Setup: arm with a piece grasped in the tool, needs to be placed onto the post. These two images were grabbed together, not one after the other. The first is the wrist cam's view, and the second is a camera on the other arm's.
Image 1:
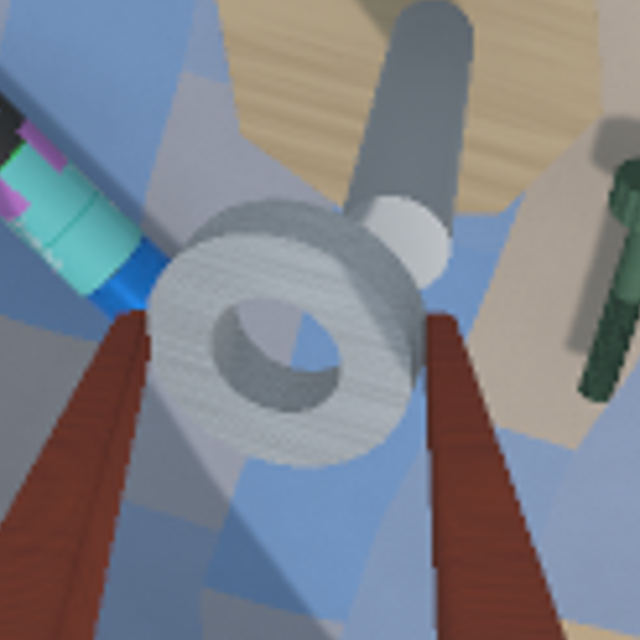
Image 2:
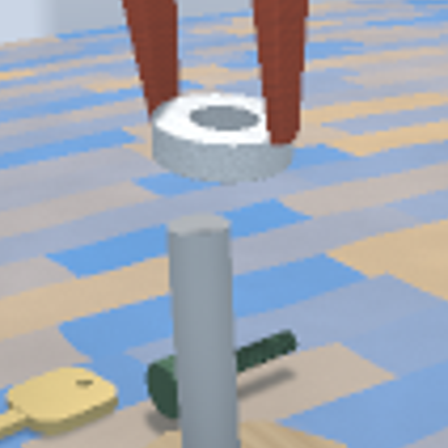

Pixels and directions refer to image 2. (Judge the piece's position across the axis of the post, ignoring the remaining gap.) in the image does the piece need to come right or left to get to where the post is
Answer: left
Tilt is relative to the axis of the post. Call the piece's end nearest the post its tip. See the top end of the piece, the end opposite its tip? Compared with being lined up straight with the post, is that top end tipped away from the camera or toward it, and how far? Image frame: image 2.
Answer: Toward the camera, 7 degrees.
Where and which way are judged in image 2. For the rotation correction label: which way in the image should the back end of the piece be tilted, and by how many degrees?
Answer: Left, 5°
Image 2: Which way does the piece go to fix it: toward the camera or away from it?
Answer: Away from the camera, 5.5 mm.
